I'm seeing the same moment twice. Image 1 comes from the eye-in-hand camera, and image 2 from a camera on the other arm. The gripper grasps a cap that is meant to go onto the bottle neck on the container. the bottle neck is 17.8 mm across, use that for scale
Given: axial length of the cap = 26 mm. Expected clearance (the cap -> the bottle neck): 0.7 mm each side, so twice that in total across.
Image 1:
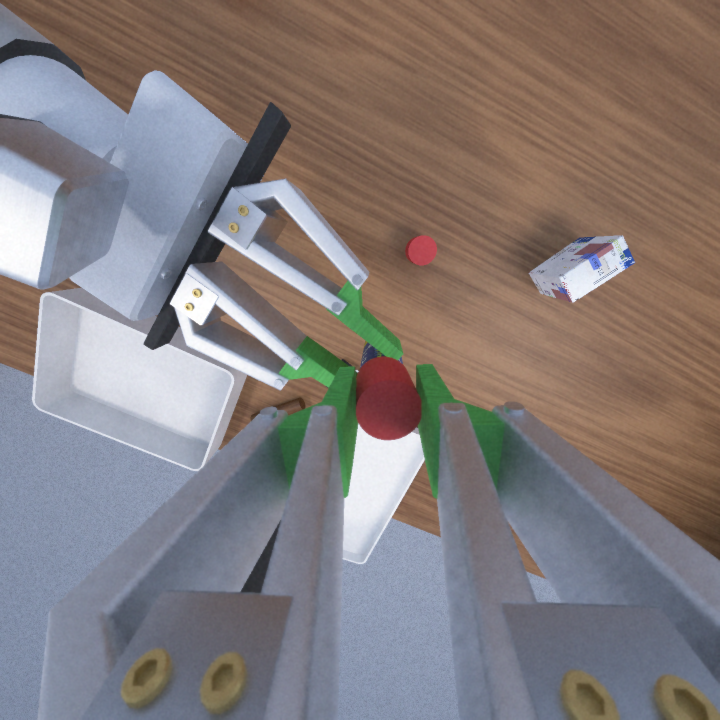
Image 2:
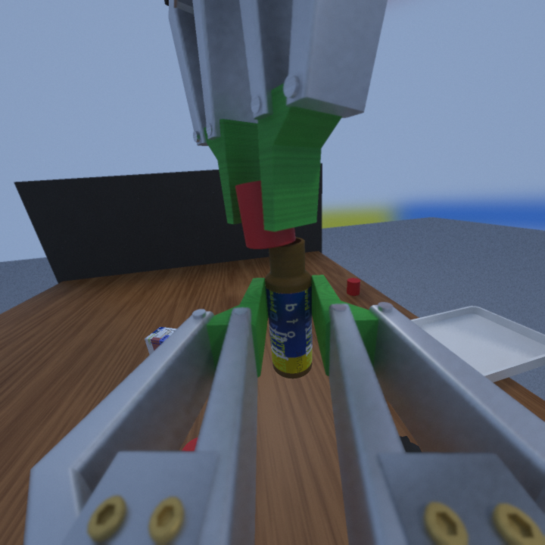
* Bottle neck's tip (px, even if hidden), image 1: [381, 399]
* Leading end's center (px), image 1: [382, 382]
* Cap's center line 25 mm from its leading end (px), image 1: [388, 409]
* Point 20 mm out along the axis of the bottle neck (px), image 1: [381, 424]
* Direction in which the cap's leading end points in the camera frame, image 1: [-0.01, -0.31, 0.95]
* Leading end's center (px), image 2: [270, 242]
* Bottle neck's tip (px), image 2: [286, 241]
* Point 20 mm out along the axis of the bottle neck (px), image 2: [284, 198]
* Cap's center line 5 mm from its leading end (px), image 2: [269, 231]
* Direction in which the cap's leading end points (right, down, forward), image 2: [0.14, 0.93, 0.33]
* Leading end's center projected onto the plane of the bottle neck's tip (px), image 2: [271, 244]
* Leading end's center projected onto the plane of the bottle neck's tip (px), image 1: [382, 380]
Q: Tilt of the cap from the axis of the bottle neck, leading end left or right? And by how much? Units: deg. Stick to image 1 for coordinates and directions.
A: Left, 4.7°
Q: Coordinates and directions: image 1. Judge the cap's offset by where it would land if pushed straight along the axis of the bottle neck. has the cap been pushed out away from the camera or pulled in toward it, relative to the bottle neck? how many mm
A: pulled in toward the camera, 8.9 mm
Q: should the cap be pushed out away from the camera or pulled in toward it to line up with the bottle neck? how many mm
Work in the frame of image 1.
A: pushed out away from the camera, 8.9 mm
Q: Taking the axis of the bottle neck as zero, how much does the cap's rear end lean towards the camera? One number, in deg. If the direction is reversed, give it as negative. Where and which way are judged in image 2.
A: -2.7
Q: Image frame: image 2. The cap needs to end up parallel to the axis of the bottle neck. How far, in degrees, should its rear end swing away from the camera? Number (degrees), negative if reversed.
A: -2.7
